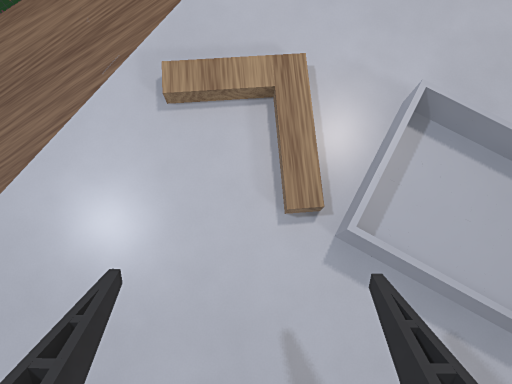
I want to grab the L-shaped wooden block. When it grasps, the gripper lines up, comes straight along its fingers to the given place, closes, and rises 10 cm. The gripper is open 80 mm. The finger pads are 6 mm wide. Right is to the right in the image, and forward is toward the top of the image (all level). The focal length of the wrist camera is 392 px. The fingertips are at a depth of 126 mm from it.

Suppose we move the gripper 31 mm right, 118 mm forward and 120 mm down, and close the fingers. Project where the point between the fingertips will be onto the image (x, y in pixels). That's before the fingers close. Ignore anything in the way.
(291, 106)

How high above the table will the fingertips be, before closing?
8 mm

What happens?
It's held firmly, and lifts cleanly.

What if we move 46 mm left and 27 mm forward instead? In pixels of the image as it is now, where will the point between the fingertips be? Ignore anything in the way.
(111, 197)

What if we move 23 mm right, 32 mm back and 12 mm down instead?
(315, 377)
